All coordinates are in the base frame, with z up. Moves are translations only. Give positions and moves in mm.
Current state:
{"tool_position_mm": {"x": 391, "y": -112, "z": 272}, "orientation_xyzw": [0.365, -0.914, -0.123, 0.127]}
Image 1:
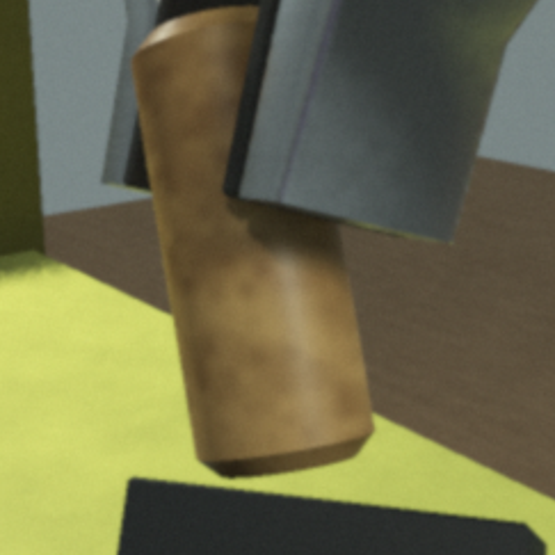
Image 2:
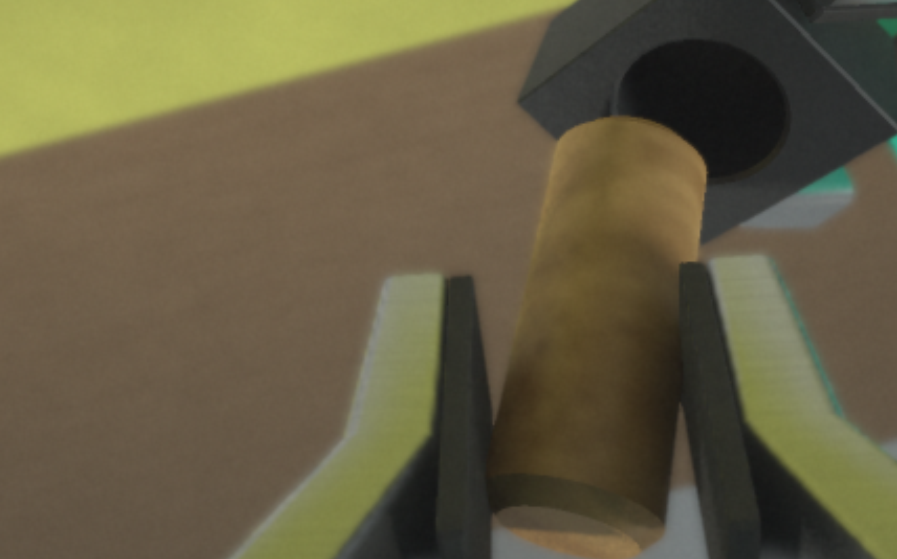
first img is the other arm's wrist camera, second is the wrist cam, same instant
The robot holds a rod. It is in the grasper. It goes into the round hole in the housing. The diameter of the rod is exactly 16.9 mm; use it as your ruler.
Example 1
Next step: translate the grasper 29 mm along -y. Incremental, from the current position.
{"x": 0, "y": -29, "z": 0}
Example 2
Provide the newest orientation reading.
[0.365, -0.914, -0.123, 0.127]
